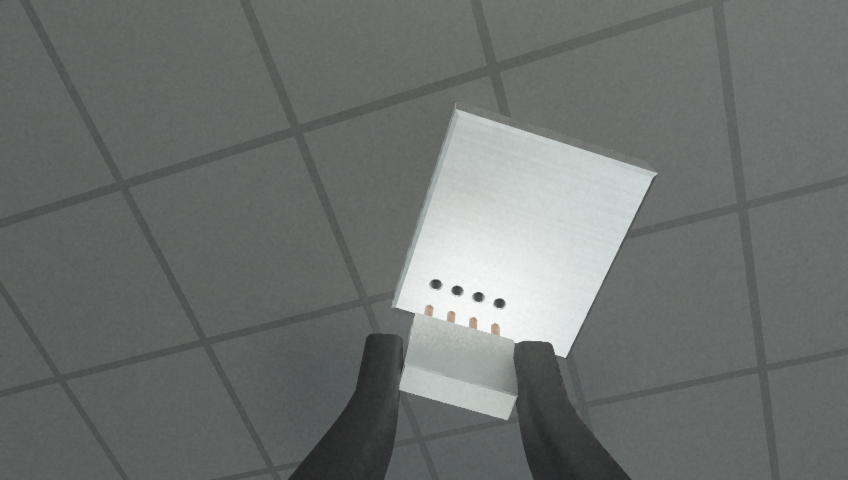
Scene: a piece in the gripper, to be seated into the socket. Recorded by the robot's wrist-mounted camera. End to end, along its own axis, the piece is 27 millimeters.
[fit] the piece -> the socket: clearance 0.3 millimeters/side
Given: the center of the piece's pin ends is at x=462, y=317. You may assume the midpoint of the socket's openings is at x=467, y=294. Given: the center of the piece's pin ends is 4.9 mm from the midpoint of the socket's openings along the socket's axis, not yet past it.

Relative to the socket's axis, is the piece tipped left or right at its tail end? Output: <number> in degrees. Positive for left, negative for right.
1.9
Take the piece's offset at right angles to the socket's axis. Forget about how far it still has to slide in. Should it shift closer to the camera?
Yes
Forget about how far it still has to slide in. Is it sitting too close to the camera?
No
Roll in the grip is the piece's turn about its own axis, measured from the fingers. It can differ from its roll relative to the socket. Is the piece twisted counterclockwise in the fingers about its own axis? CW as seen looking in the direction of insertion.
No
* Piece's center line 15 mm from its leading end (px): x=459, y=355
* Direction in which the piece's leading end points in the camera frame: [0.10, -0.39, 0.91]
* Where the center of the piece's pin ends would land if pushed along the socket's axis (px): x=462, y=306
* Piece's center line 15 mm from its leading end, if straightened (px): x=462, y=356
